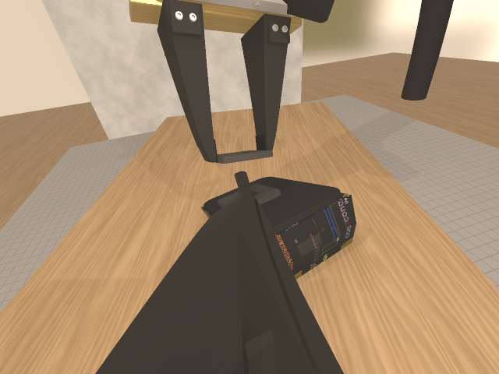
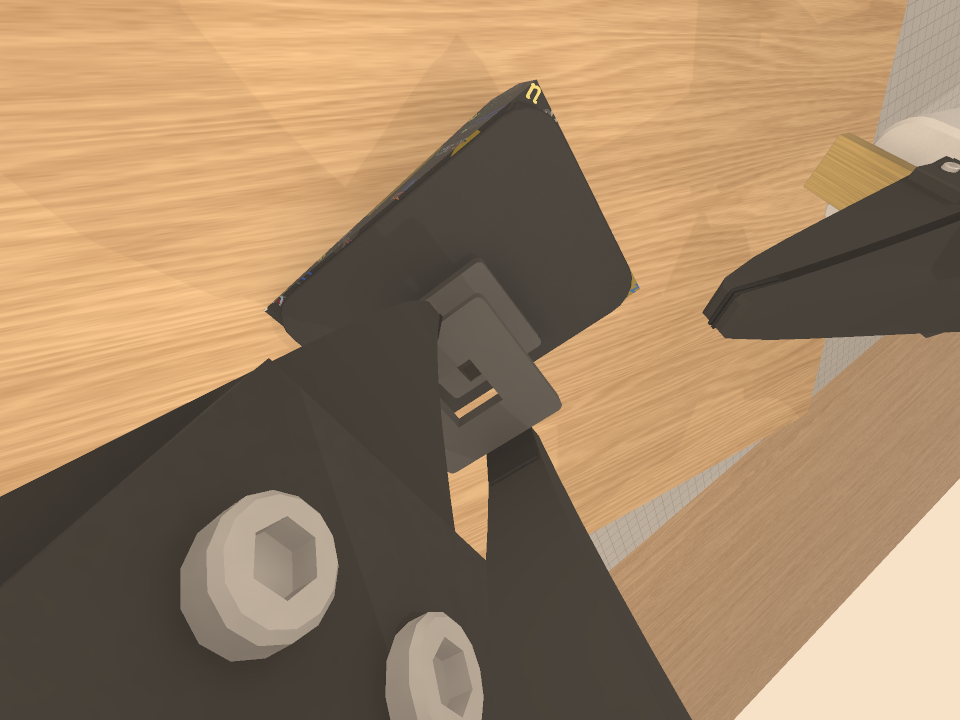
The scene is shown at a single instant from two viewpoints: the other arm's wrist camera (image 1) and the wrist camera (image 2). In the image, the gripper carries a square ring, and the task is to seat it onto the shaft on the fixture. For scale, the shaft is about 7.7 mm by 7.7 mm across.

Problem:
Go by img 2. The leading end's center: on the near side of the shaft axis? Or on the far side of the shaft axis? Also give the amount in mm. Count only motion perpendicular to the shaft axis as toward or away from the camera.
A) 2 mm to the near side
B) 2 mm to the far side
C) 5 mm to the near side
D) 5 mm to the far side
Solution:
A
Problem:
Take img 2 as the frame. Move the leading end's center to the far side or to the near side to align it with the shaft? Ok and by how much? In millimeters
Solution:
2 mm to the far side
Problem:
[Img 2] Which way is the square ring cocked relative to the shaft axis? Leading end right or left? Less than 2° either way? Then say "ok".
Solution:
Right
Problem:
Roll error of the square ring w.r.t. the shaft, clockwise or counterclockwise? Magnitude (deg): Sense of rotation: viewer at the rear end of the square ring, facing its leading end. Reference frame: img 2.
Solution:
0°
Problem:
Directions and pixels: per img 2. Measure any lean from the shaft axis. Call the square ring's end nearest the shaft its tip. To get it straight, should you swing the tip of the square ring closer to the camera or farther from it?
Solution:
closer
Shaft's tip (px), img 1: (239, 172)
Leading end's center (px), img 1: (238, 159)
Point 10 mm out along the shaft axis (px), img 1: (236, 160)
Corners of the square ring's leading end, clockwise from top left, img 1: (207, 161), (250, 155), (274, 156), (223, 163)
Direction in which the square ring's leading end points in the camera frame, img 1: [0.10, 0.97, 0.20]
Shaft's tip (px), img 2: (473, 370)
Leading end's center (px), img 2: (464, 386)
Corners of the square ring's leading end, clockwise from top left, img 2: (363, 374), (479, 289), (560, 398), (451, 465)
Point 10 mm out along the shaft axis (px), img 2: (477, 390)
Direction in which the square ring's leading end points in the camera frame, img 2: [-0.02, -0.41, 0.91]
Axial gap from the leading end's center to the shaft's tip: 10 mm
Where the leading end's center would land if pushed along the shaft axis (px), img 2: (461, 367)
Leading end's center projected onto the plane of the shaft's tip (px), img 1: (242, 170)
